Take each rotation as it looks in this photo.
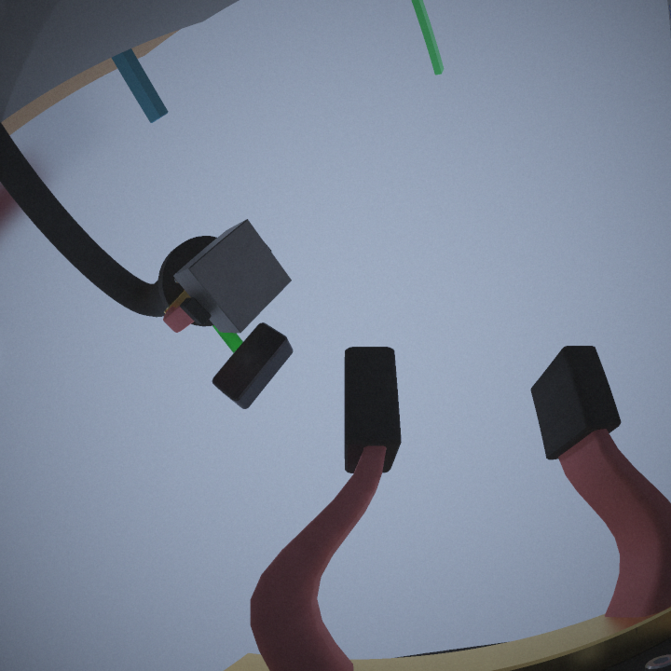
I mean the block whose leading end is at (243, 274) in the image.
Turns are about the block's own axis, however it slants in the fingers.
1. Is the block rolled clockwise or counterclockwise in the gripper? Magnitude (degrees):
Clockwise, 5°
